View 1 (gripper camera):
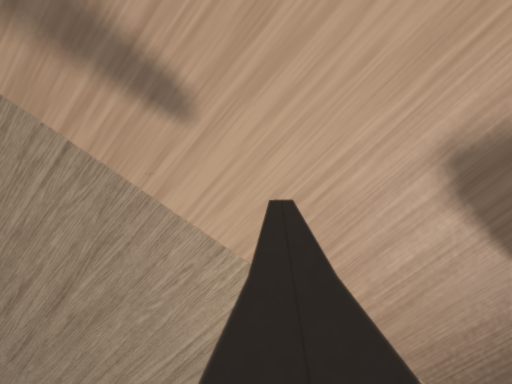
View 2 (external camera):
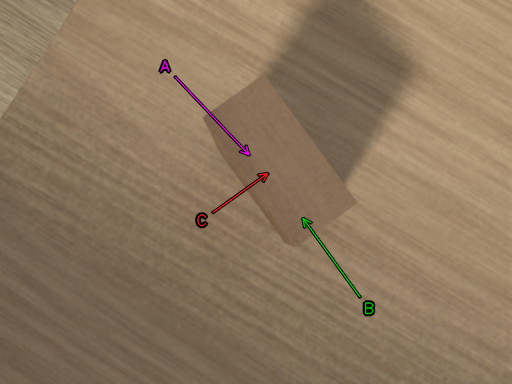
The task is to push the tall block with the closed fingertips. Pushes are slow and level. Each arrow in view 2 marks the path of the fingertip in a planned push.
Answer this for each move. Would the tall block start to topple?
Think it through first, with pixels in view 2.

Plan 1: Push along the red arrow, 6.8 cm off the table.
Center of mass: (275, 172)
Path: (212, 212) to (267, 173)
The push is 6.8 cm up, and the edge of the base is 1.5 cm past the center of mass.
Tipping takes table friction over about 0.2, and most tables have more.
Answer: Yes.
